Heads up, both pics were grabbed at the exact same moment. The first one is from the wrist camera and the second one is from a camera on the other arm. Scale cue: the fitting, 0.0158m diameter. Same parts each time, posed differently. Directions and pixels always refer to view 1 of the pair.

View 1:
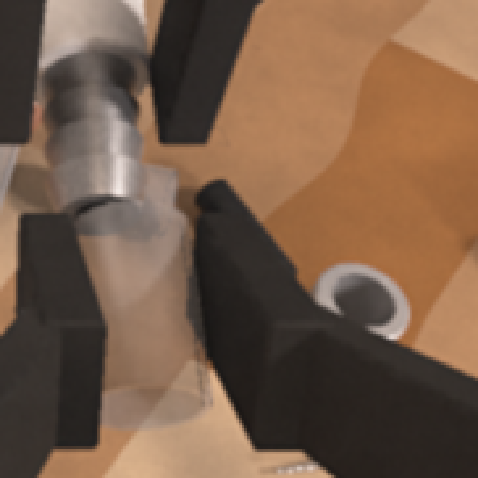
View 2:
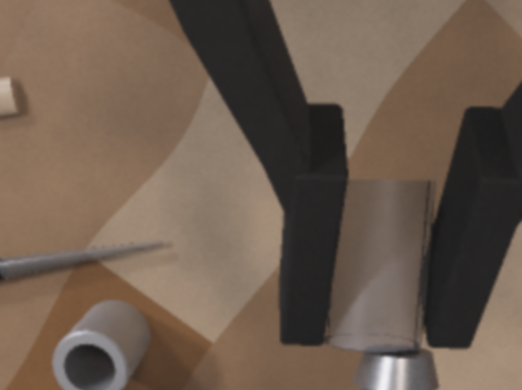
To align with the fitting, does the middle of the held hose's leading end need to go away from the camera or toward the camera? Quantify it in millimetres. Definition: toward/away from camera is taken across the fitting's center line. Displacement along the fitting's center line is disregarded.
Toward, 3 mm
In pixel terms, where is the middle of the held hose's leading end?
x=127, y=231
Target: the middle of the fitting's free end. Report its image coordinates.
x=99, y=216
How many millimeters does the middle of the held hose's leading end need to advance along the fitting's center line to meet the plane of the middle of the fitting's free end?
1 mm

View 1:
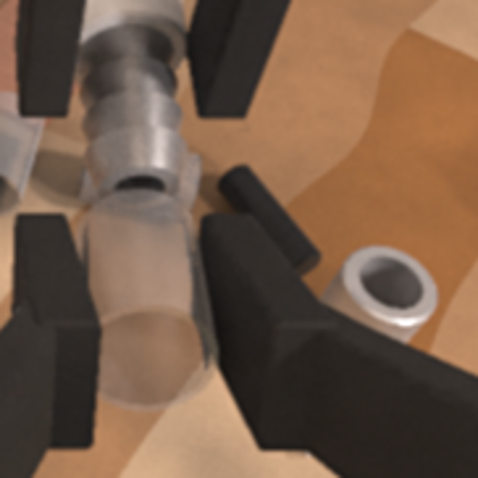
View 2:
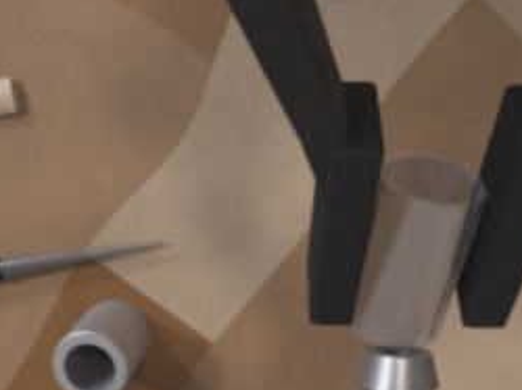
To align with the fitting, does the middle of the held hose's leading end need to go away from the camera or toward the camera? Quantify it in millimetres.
Toward, 7 mm
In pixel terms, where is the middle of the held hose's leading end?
x=135, y=239
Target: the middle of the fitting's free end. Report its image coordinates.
x=138, y=189
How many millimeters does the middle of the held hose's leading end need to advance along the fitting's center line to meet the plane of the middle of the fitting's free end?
4 mm
